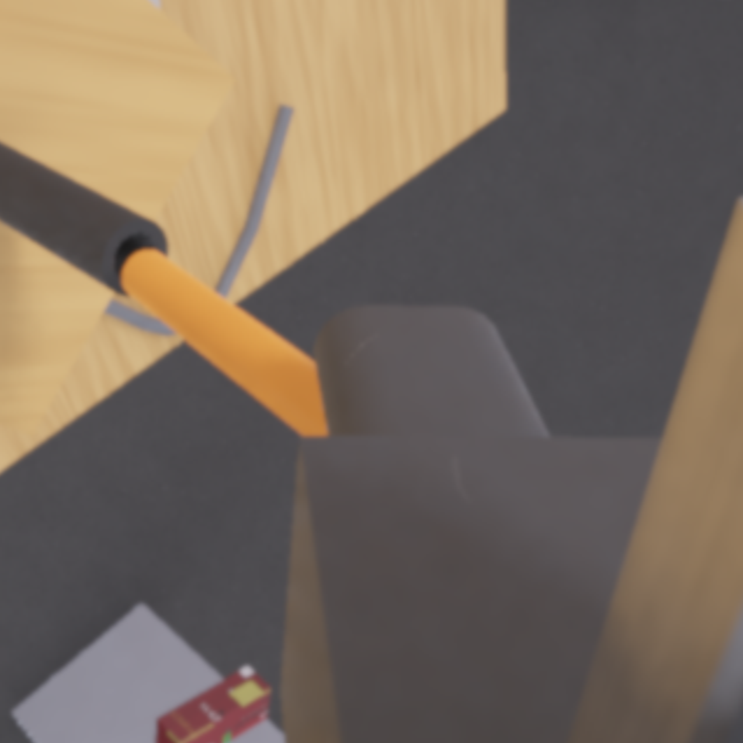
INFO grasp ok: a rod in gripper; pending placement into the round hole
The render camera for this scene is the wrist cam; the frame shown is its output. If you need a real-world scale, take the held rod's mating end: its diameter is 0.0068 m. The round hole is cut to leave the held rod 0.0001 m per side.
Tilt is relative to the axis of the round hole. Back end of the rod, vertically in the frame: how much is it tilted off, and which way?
4°, down
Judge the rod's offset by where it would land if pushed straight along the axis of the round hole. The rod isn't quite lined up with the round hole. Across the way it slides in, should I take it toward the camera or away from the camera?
away
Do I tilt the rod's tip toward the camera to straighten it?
Yes.
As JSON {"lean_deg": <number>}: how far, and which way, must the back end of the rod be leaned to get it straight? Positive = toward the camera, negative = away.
{"lean_deg": -9}
